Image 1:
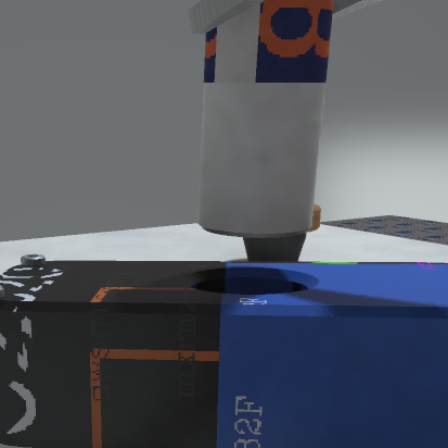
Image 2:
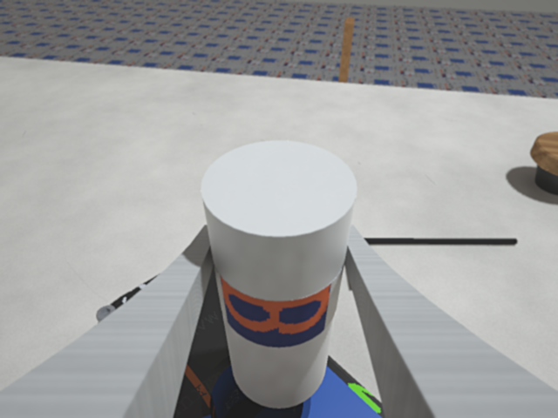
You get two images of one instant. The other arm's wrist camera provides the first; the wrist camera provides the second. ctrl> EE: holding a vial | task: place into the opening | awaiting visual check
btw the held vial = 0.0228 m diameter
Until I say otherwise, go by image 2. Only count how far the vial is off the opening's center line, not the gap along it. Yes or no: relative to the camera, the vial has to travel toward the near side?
Yes
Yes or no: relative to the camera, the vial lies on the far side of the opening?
Yes
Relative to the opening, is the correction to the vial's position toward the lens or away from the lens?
Toward the lens
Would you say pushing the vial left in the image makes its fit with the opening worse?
No
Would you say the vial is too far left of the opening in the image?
No
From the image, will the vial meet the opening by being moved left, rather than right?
Yes
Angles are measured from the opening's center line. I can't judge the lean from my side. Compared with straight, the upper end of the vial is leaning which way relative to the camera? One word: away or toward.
toward
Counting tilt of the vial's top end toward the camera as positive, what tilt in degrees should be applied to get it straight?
-2°
